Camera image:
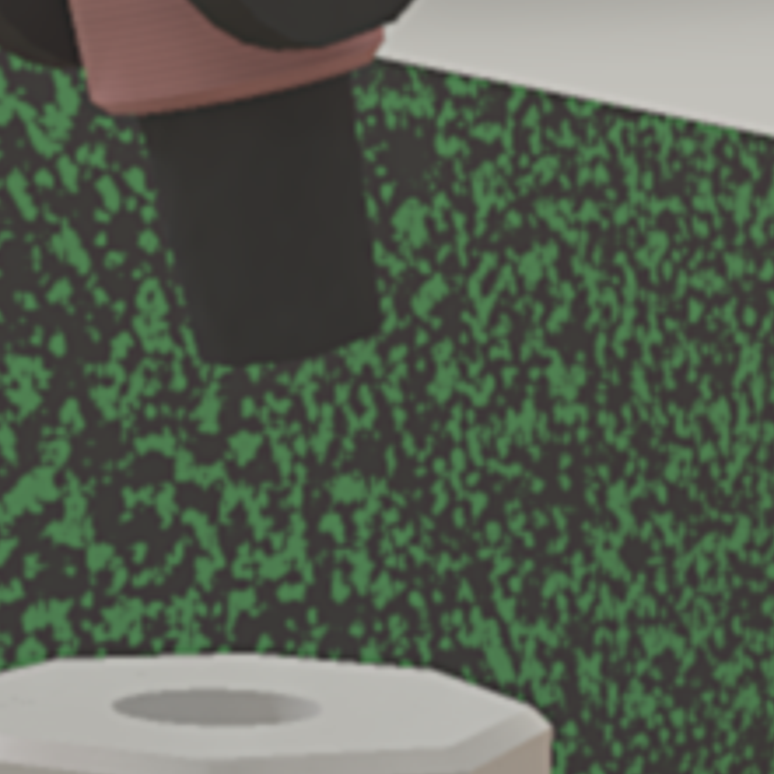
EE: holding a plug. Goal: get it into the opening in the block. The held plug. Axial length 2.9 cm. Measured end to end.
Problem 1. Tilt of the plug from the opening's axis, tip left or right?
Right
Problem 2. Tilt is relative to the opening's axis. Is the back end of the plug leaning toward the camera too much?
Yes
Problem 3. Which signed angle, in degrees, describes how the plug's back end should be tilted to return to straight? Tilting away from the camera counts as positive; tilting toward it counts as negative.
+15°
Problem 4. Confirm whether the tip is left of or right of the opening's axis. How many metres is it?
Right, 0.0047 m
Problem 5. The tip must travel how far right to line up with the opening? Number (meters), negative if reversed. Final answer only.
-0.0047
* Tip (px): [290, 337]
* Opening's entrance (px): [217, 706]
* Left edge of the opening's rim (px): [111, 704]
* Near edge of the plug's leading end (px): [297, 360]
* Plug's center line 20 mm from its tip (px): [236, 58]
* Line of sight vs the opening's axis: 80 degrees
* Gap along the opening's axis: 0.0260 m
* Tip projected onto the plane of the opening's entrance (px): [284, 698]
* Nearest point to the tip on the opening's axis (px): [223, 335]
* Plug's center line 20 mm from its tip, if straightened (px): [294, 56]
